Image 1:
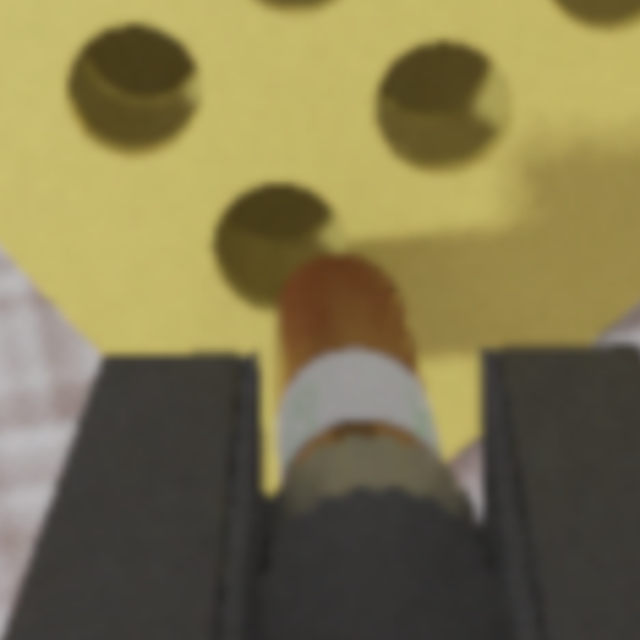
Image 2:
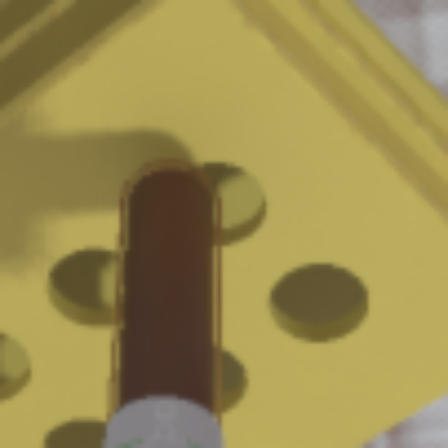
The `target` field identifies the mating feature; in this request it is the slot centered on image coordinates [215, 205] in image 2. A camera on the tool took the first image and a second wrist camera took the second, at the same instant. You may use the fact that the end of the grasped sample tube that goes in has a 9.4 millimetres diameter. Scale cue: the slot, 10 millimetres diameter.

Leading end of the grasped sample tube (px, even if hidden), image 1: (339, 314)
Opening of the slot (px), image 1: (279, 247)
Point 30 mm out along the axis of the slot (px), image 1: (281, 390)
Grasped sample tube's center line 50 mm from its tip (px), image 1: (367, 522)
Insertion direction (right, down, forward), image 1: [0.07, -0.20, 0.98]
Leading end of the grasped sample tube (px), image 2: (170, 192)
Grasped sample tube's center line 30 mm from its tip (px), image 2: (164, 428)
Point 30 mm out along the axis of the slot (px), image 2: (218, 409)
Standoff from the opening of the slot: 3.6 mm
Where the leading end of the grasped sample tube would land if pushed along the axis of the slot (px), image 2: (171, 171)
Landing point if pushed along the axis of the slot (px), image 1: (338, 298)

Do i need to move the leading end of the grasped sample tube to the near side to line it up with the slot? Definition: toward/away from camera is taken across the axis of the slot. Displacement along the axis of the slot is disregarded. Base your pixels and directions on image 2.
No

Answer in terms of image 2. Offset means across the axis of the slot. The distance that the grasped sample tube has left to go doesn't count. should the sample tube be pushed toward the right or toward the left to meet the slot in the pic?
toward the right

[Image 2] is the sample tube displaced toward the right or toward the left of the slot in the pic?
toward the left

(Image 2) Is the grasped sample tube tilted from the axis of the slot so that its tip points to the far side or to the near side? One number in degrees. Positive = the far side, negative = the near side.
-6

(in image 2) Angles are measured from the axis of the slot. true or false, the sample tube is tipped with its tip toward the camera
true
